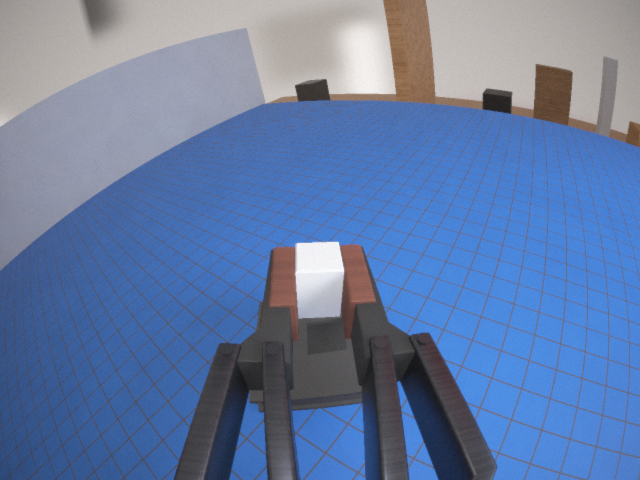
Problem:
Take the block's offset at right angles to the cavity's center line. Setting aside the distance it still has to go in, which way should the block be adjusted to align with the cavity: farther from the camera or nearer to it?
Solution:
Nearer
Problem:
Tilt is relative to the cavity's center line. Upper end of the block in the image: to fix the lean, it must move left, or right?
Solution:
left
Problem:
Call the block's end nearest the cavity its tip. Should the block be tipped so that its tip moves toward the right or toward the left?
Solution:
Its tip should move toward the right.
